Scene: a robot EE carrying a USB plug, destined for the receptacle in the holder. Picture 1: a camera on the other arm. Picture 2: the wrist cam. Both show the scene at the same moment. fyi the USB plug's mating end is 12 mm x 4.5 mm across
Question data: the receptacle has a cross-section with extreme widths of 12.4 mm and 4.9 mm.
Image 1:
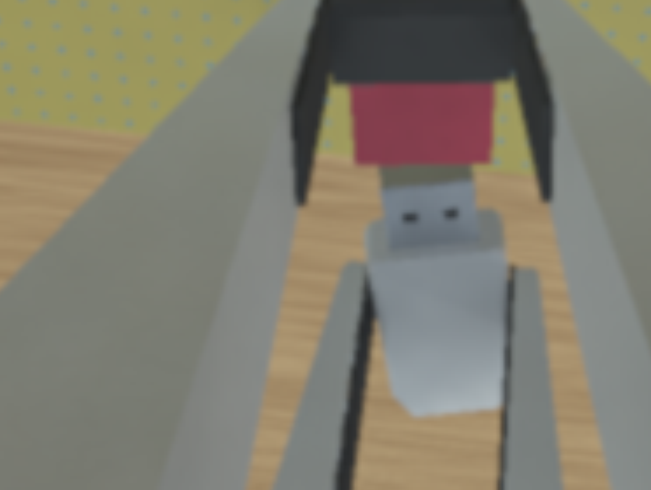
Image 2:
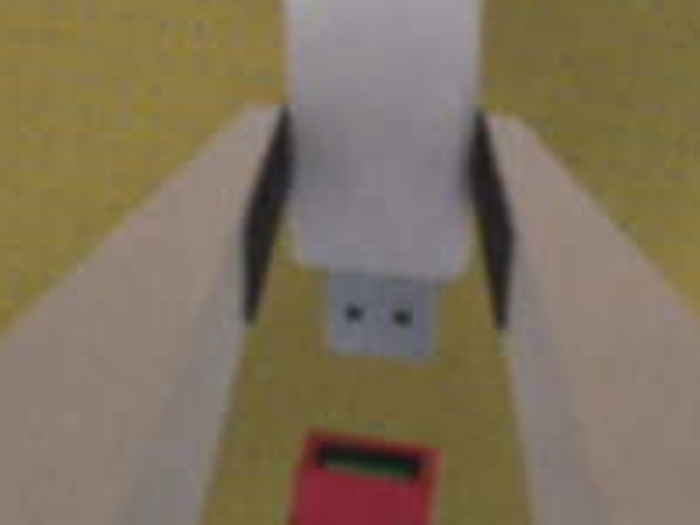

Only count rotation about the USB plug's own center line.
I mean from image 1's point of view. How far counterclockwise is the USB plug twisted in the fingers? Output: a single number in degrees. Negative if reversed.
+8.7
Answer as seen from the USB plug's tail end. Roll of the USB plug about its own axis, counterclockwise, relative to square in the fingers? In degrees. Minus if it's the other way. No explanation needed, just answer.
-8.7
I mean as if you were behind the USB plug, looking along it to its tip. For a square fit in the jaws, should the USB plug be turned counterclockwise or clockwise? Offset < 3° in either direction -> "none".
counterclockwise
